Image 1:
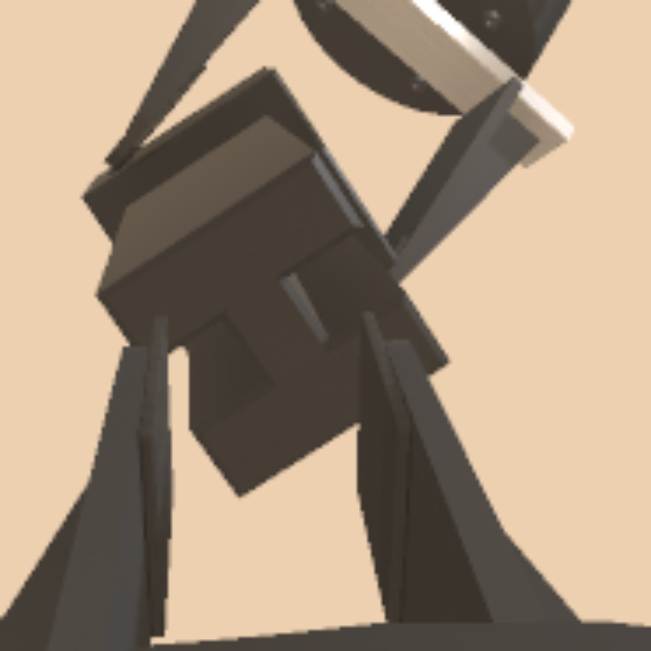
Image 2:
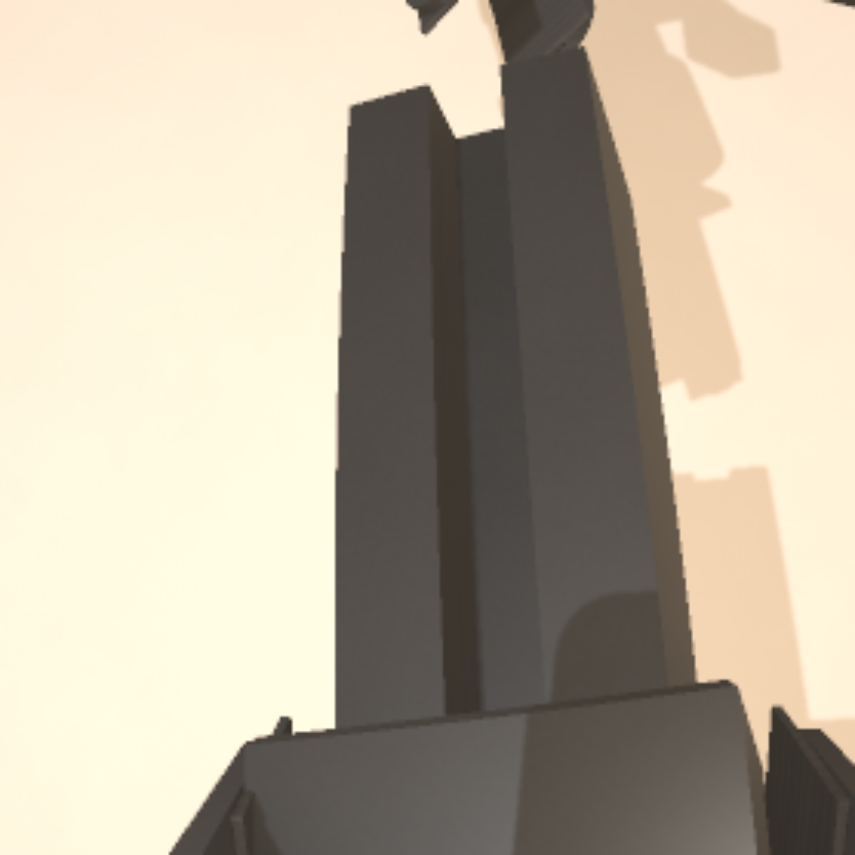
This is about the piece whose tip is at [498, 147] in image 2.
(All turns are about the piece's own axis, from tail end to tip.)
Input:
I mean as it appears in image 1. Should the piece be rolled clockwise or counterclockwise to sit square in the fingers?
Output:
Counterclockwise

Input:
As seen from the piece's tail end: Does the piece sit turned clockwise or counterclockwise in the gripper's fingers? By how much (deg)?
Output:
16.5 degrees counterclockwise

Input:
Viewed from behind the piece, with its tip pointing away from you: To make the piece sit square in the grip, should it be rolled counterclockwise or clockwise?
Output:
Clockwise

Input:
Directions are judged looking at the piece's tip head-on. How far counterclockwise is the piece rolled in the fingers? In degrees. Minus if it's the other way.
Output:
-16.5
